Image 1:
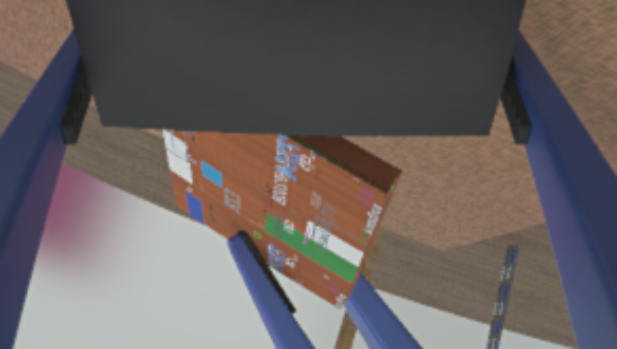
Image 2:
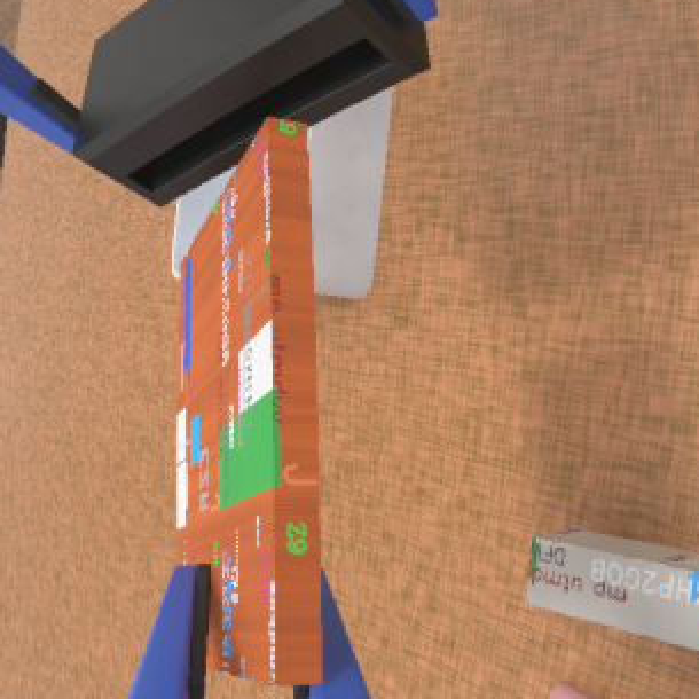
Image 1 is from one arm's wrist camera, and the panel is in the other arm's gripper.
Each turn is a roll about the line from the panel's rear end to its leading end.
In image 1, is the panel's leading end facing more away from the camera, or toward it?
Toward
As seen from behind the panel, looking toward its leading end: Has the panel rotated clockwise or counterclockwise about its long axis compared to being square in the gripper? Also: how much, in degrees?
Clockwise, 17.4°
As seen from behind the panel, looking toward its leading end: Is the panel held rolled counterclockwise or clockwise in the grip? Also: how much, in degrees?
Clockwise, 17.4°
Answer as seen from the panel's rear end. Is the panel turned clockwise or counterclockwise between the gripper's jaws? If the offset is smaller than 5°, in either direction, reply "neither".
Clockwise
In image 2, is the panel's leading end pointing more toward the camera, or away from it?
Away
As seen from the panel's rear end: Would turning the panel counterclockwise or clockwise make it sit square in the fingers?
Counterclockwise
